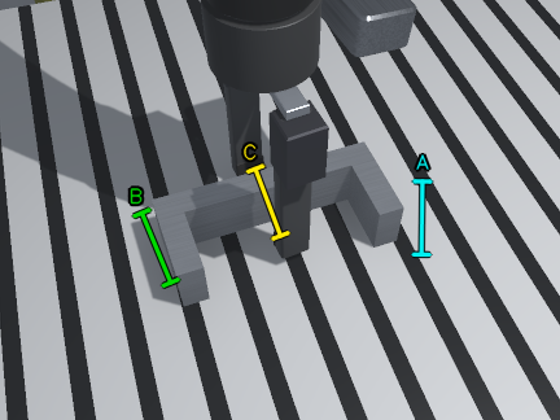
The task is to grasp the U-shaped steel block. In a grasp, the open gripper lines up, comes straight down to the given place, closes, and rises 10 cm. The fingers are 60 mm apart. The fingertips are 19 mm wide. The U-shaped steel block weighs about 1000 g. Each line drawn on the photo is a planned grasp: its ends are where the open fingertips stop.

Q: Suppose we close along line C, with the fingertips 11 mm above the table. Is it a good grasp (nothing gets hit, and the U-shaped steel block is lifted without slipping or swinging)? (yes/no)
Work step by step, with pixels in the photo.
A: Open fingertips: (255, 168) and (280, 235)
Way in: clear.
The fingers overlap it by 23 mm from their tips.
Width at the pads: 16 mm
Once gripped, the pads press on it head-on.
Weight: about 1000 g
Center of mass: (272, 208), 10 mm horizontally from the middle of where it's gripped
The pads can hold that.
Answer: yes
